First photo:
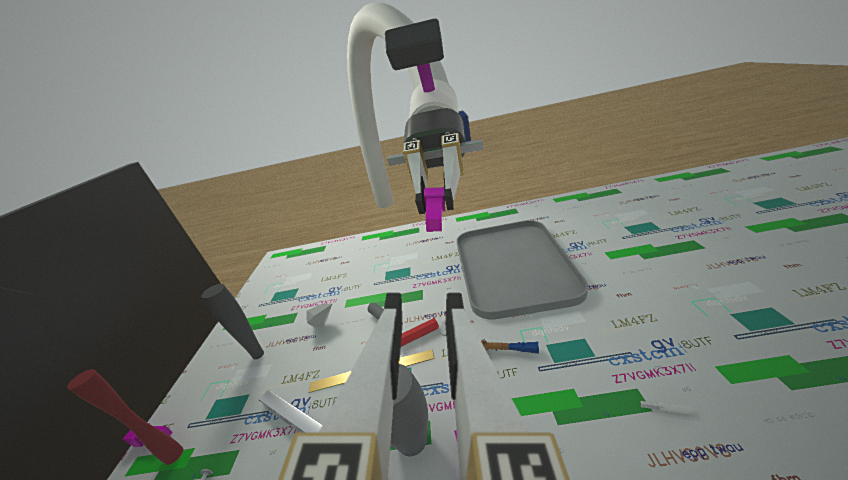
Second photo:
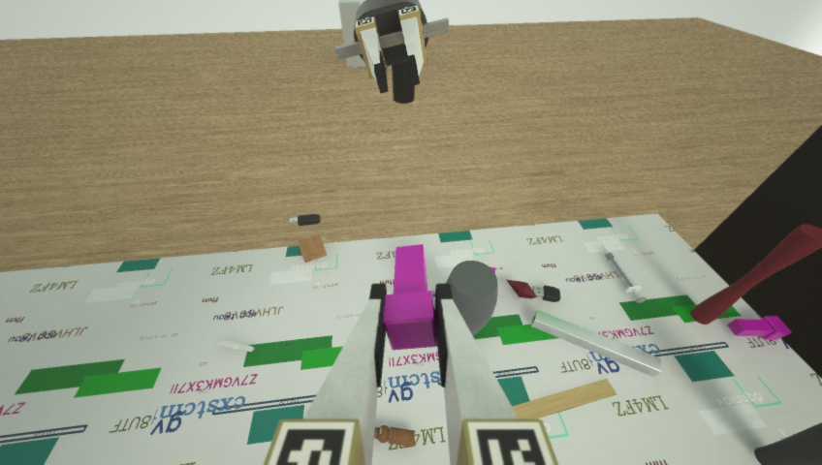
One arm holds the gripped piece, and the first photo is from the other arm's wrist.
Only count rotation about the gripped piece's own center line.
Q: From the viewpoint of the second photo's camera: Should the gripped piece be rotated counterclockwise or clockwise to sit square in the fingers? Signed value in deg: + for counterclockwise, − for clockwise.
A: -8
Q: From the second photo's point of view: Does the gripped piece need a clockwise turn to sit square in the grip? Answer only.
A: Yes
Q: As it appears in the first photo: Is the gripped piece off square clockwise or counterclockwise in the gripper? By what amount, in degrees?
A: Clockwise, 8°
